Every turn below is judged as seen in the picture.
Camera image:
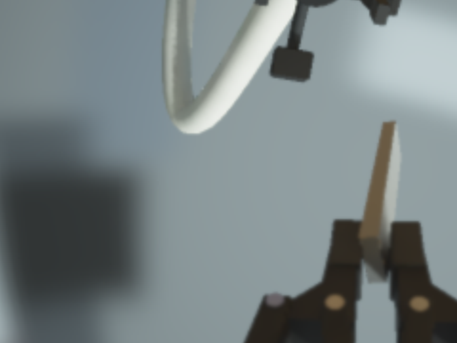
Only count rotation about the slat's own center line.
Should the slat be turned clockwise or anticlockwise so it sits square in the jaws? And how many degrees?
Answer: clockwise, 10.2°
